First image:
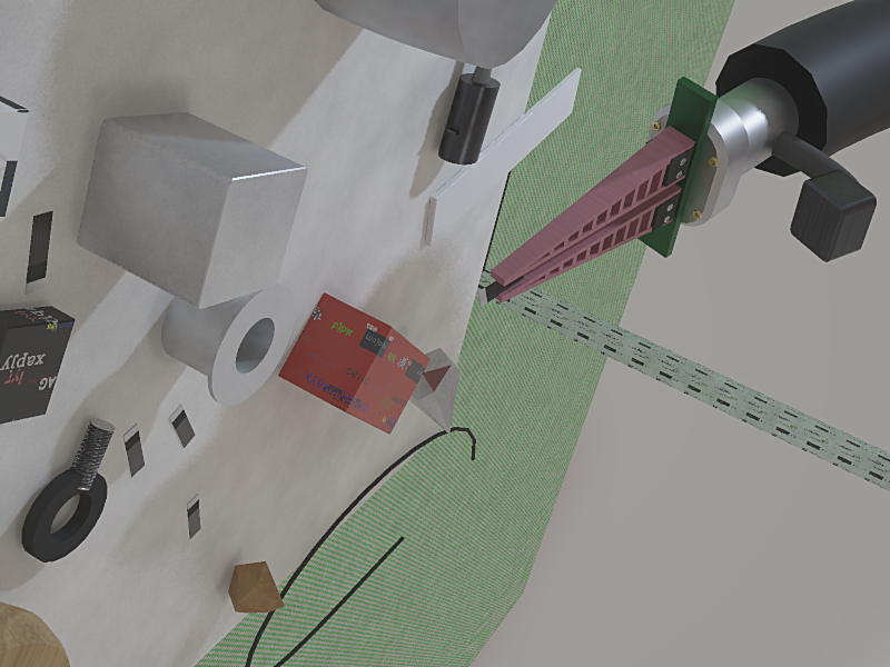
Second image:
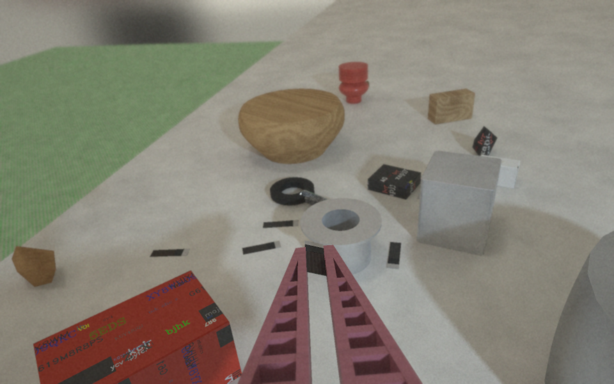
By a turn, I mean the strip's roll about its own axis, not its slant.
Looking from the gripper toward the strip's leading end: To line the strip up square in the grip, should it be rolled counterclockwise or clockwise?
counterclockwise
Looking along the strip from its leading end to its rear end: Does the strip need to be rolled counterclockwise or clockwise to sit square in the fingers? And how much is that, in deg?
18 degrees clockwise
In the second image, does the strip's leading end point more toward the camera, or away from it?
away
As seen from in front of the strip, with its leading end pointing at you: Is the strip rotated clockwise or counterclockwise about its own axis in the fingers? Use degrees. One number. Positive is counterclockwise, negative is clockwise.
18
